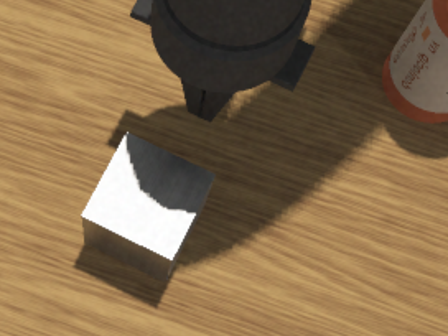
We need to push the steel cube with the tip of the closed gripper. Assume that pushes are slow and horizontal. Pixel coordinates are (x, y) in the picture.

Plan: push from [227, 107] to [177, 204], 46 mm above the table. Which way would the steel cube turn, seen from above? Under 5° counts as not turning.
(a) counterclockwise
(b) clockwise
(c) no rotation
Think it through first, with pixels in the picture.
In the picture, it goes mostly down.
The center of mass is at [146, 210]. Projected to the push's height, it's at [148, 199].
The push's line passes right of the center of mass.
Pushing down, right of the center of mass, turns it clockwise.
Answer: b
